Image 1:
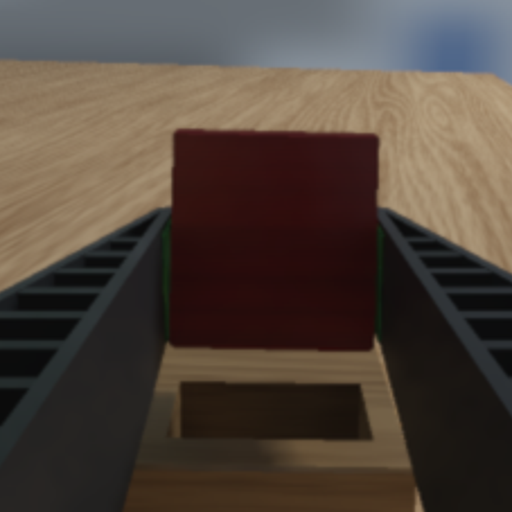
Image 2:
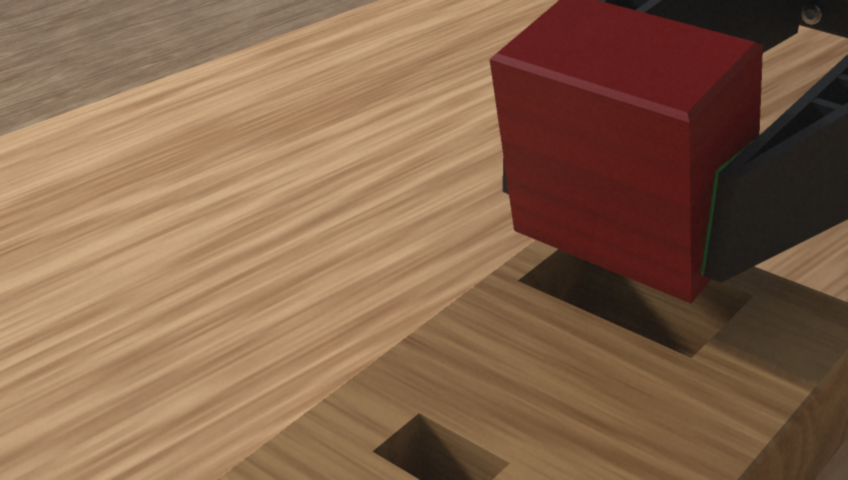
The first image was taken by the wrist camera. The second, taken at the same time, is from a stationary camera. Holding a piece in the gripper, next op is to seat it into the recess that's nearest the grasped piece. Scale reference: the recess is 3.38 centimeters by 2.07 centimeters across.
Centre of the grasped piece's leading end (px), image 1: (271, 338)
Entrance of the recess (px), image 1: (270, 408)
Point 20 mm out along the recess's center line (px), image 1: (272, 300)
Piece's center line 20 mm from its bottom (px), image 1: (273, 223)
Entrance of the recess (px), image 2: (634, 288)
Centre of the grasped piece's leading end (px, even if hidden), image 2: (632, 232)
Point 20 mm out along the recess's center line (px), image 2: (642, 187)
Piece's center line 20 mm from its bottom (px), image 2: (627, 134)
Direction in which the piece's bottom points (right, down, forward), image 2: [0.15, 0.74, 0.66]
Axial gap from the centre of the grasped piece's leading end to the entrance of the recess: 12 mm
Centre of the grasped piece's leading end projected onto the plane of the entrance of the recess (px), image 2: (627, 293)
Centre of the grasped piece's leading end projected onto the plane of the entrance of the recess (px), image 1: (270, 403)
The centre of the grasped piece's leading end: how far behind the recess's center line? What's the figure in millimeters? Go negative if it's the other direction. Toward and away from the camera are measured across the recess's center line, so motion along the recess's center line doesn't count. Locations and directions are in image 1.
2
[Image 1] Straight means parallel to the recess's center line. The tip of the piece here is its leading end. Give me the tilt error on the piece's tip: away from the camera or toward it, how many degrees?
Toward the camera, 10.6°
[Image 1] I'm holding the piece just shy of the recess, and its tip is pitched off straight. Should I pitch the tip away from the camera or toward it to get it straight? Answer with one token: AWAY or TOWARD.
AWAY
